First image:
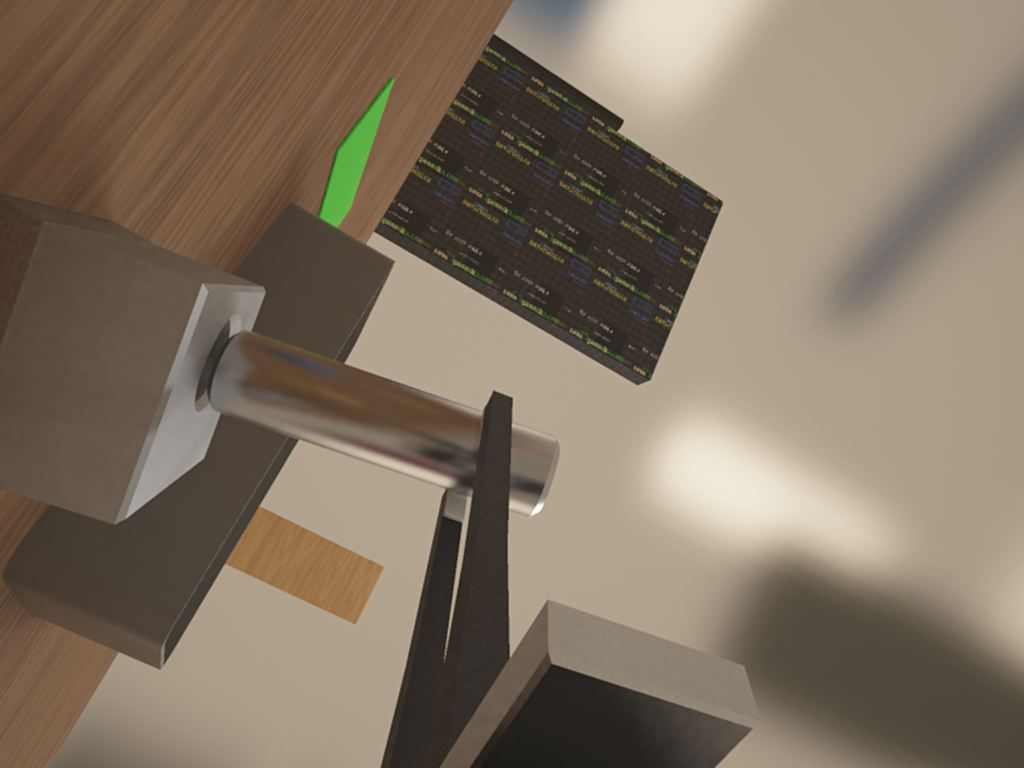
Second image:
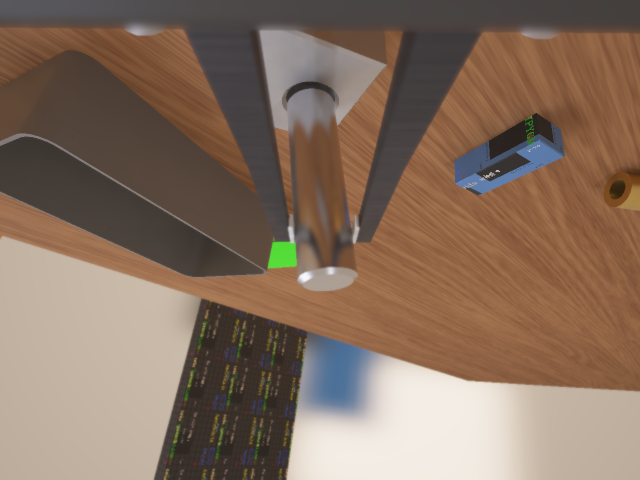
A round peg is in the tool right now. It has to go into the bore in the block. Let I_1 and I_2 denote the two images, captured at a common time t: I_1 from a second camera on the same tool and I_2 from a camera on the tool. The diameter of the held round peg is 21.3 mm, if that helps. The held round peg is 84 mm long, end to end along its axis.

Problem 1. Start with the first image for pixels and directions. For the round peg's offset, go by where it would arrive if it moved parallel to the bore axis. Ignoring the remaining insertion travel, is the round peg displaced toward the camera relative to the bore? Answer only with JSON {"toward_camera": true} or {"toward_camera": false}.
{"toward_camera": true}
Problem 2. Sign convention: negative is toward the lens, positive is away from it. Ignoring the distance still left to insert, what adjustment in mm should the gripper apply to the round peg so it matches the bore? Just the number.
1.0
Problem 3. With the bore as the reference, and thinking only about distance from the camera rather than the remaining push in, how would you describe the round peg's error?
Closer to the camera than the target
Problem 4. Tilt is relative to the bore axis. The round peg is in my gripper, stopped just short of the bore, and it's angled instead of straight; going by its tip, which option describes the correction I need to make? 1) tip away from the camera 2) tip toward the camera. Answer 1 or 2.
2
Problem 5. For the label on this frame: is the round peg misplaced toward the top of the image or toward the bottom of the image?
Bottom
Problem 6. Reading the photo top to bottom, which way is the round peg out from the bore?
Toward the bottom
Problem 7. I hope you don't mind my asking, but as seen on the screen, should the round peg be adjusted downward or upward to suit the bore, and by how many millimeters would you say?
Upward, 0.8 mm
